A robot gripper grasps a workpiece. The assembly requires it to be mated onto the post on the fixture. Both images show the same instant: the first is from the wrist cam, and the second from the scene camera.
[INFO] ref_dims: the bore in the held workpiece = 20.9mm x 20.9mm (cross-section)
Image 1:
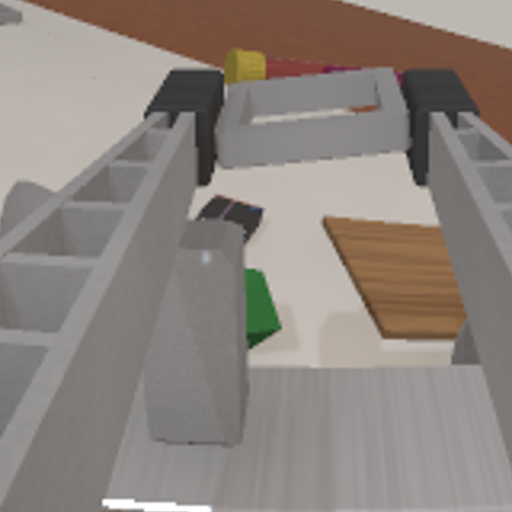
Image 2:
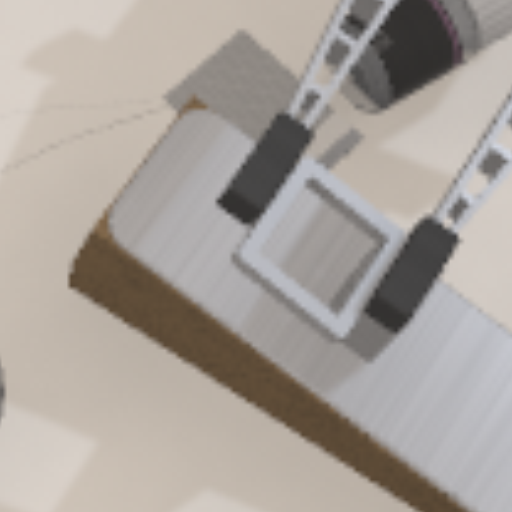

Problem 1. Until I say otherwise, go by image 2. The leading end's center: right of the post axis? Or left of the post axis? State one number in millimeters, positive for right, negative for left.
-22.7
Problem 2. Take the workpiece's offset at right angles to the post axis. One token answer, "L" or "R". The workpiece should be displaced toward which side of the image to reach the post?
R
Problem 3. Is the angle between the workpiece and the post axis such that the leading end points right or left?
left
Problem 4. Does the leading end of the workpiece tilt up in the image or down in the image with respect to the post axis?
up
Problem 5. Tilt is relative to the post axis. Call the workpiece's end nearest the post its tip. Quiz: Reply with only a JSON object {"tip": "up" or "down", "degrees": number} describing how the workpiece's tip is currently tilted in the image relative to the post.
{"tip": "up", "degrees": 3}
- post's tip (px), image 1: (189, 233)
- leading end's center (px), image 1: (314, 131)
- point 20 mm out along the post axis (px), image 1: (184, 103)
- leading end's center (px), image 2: (315, 252)
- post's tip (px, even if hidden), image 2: (402, 272)
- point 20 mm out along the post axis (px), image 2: (431, 241)
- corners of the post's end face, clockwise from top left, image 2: (395, 238), (435, 268), (410, 305), (370, 275)
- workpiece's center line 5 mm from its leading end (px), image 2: (323, 245)
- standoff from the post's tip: 11.7 mm
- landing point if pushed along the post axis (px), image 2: (300, 269)
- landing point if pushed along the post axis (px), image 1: (314, 199)
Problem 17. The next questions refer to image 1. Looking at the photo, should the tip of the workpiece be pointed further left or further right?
It should be pointed further left.
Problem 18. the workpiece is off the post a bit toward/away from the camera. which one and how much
away, 12.2 mm
